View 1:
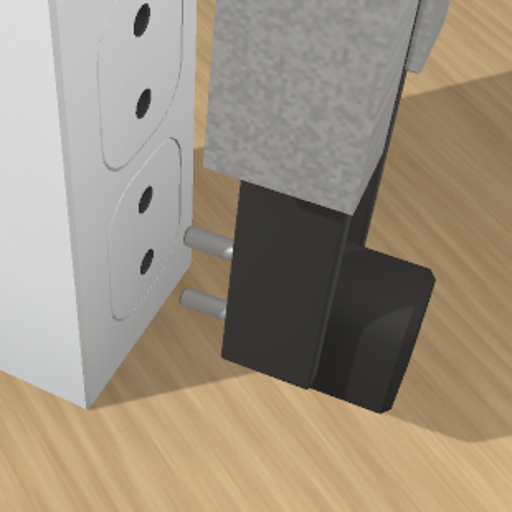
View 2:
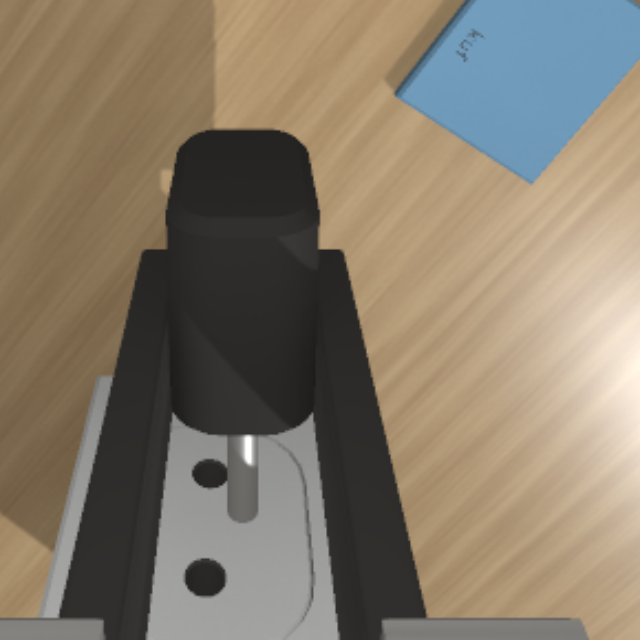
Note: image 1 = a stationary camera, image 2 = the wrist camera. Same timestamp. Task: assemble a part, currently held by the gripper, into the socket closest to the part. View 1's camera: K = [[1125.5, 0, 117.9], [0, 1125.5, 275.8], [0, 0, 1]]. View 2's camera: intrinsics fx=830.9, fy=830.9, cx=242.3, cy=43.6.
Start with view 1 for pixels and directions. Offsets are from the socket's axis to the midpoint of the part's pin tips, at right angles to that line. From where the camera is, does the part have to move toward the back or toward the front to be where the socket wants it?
back
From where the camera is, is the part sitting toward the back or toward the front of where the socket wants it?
front
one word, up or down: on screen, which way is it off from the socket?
down
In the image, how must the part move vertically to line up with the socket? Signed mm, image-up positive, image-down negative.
+3.8 mm
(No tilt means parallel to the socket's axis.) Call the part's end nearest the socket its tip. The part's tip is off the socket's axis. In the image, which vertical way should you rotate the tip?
Up
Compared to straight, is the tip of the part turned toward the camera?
Yes
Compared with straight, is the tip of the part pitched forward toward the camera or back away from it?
The tip is pitched forward toward the camera.
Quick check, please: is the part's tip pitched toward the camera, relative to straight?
Yes
